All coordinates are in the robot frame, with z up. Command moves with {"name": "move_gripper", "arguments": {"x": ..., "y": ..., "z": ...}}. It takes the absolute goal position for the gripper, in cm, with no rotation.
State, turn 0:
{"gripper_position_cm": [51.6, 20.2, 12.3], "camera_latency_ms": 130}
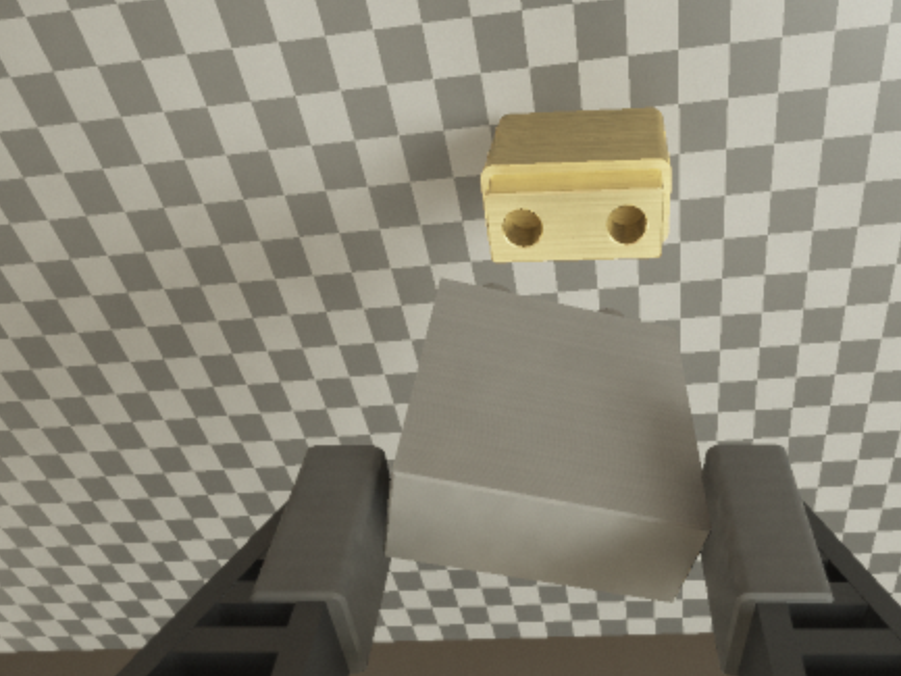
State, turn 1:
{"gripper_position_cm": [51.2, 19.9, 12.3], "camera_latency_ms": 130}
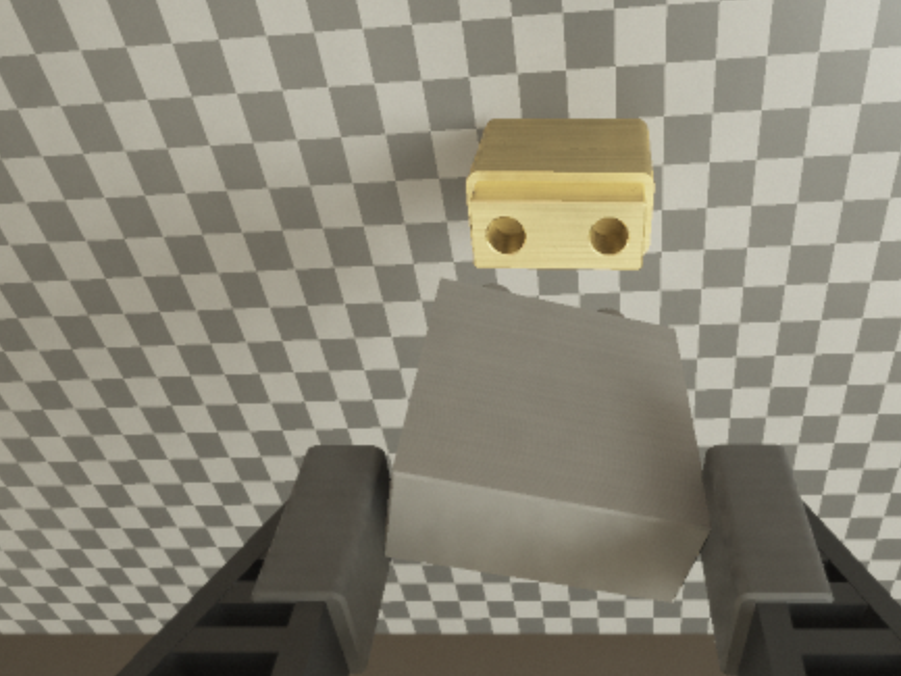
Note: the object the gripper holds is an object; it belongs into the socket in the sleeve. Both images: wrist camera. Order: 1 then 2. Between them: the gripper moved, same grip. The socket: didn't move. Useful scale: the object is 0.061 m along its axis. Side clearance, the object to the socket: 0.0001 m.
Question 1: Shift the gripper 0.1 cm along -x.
{"name": "move_gripper", "arguments": {"x": 51.1, "y": 19.9, "z": 12.3}}
